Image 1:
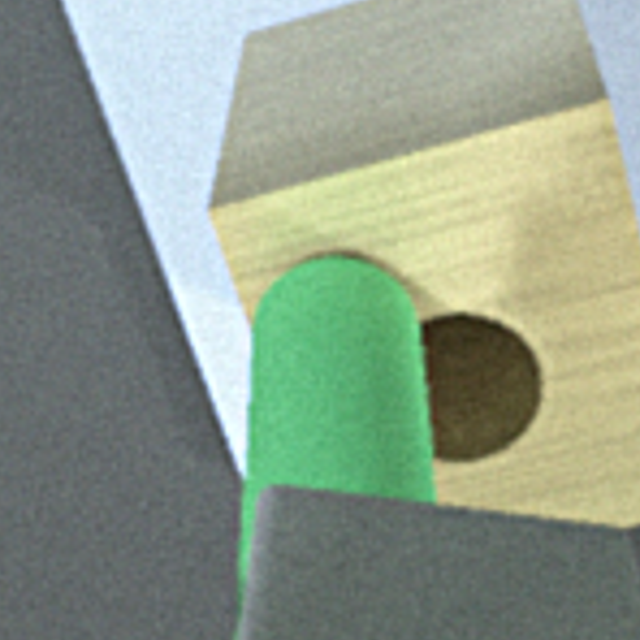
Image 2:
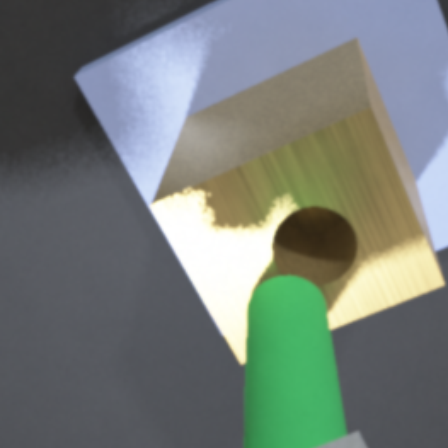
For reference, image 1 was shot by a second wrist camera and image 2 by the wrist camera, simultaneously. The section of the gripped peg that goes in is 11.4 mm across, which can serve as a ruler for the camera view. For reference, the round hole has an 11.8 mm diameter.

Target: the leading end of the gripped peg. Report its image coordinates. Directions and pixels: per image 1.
(334, 333)
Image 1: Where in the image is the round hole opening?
(459, 389)
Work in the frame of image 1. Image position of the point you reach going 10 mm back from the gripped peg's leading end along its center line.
(337, 410)
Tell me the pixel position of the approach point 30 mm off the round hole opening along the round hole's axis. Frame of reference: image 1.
(478, 635)
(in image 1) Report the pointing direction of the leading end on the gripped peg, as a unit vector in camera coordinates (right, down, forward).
[-0.02, -0.57, 0.82]
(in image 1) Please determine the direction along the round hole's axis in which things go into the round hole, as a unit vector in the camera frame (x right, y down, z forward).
[0.02, -0.52, 0.85]
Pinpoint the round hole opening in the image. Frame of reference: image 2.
(314, 247)
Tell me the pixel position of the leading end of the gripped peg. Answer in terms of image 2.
(286, 312)
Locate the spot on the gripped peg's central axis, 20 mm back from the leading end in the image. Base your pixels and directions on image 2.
(291, 384)
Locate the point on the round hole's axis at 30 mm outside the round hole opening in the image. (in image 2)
(315, 361)
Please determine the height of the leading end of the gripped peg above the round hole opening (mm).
1.7
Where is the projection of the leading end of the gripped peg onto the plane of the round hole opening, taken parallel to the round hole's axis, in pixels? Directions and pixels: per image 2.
(286, 306)
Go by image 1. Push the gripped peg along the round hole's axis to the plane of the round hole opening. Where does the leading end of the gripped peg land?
(335, 322)
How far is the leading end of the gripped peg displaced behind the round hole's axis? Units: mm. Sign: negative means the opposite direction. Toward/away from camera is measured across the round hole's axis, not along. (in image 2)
+9.3
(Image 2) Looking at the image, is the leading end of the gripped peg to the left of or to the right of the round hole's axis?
Left
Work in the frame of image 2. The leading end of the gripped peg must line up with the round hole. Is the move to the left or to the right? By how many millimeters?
3.6 mm right
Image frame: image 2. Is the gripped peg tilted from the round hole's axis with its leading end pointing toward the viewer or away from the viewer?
Away
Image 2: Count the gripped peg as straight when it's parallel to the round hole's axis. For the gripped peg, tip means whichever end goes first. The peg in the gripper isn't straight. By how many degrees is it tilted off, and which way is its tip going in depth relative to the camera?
2.5°, tip away from the camera
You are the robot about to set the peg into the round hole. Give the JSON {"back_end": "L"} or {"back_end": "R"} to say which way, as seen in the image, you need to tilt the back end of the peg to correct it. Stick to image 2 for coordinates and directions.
{"back_end": "L"}
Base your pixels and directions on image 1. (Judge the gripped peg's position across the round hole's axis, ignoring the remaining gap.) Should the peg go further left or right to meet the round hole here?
right
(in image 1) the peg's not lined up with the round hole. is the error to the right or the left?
to the left
